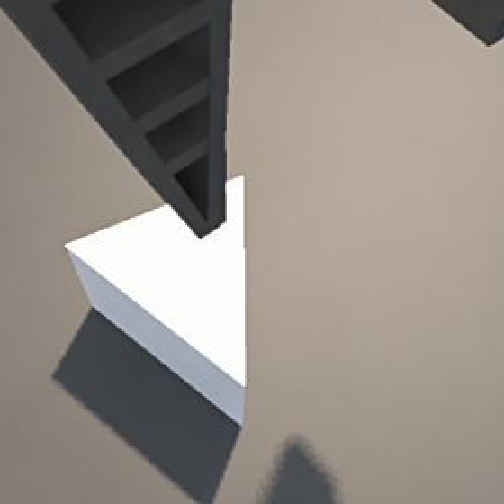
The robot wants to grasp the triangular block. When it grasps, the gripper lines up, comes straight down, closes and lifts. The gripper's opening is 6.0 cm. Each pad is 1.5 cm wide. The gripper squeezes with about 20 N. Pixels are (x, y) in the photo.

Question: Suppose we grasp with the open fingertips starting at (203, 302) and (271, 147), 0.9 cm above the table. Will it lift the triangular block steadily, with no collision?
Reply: No.
